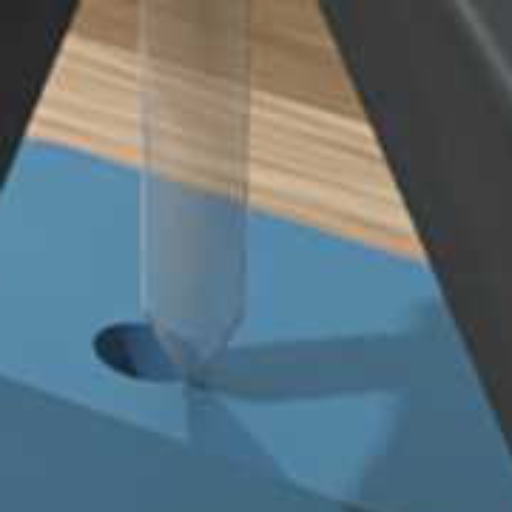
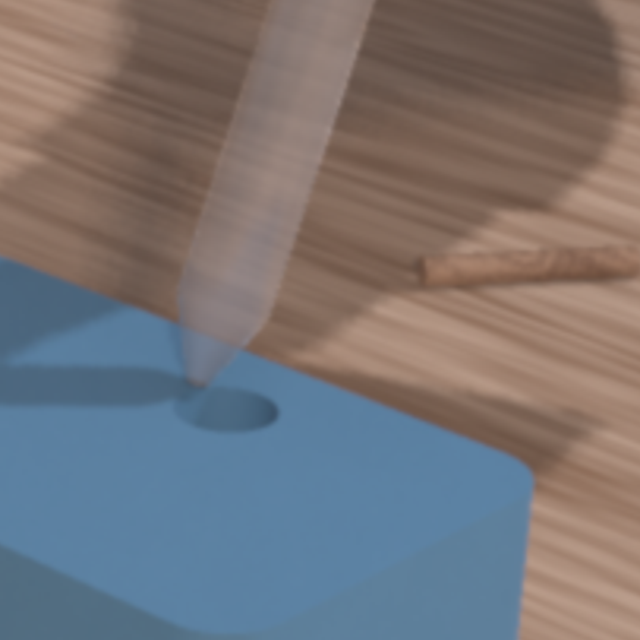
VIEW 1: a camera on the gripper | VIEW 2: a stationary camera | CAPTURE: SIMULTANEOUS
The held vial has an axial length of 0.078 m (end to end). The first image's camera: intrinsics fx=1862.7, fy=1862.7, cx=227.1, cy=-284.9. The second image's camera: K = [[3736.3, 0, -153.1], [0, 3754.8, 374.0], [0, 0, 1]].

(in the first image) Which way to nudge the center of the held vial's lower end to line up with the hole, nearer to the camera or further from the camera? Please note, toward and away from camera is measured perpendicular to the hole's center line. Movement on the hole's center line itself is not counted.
Further
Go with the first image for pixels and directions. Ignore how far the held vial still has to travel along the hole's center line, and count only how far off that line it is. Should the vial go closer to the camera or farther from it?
Farther
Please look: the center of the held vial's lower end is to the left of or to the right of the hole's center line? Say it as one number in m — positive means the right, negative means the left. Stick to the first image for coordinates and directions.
0.0050
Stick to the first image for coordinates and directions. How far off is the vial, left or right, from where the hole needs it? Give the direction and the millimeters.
5.0 mm right
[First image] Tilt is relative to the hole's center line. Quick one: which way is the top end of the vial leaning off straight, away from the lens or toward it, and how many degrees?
Toward the lens, 15°
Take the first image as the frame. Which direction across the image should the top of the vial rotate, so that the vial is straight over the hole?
Right
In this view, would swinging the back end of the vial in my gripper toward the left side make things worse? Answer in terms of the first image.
Yes
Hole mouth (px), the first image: x=147, y=351
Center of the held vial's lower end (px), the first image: x=194, y=374
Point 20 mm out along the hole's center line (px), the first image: x=185, y=165
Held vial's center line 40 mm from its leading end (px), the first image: x=196, y=29
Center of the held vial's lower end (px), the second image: x=196, y=382
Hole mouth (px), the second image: x=225, y=409
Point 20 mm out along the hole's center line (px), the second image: x=237, y=229
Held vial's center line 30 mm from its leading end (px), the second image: x=285, y=111
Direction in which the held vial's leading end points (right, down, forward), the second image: [-0.28, 0.92, 0.27]
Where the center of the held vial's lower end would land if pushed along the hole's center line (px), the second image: x=196, y=387
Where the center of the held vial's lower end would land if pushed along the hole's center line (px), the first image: x=193, y=379
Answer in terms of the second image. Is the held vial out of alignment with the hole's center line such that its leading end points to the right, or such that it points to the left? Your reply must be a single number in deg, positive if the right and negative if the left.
-14
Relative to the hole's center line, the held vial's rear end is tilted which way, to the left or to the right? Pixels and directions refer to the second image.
Right
